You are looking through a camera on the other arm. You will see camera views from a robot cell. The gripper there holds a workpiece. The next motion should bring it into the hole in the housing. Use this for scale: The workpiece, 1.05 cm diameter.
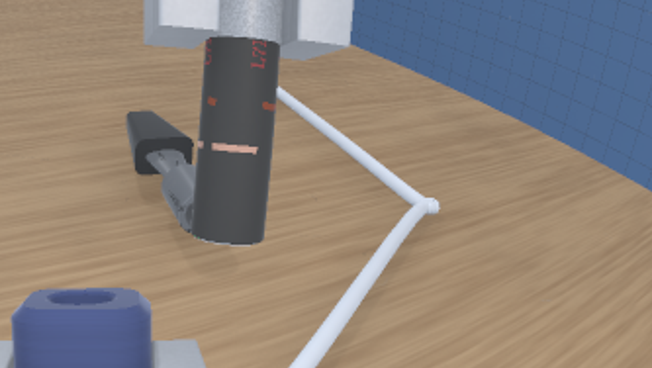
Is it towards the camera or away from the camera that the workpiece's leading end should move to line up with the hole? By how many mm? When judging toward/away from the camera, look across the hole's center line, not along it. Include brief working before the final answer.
Leading end at (226, 238), hole at (81, 297)
Gap along the axis ≈ 11.1 mm
Pushed straight in, it lands at (226, 314)
Its miss has a component of 19.9 px towards the camera
Scale that way ≈ 1.4 px/mm
Offset = 19.9 / 1.4 = 14.2 mm
=> away, 14.2 mm
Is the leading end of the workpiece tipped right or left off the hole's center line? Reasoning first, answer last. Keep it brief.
Leading end at (226, 238)
30 mm back along its center line: (244, 26)
If it were straight, that would be at (222, 28)
The difference has a component of 19.1 px right
At about 6.98 px/mm, that's 19.1 / 6.98 = 2.7 mm
Its tail end leans asin(2.7 / 30) = 5° that way, so its leading end points left
=> left
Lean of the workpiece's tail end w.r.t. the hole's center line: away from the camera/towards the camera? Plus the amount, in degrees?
towards, 5 degrees
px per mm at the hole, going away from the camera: 1.4
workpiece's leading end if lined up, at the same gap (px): (79, 230)
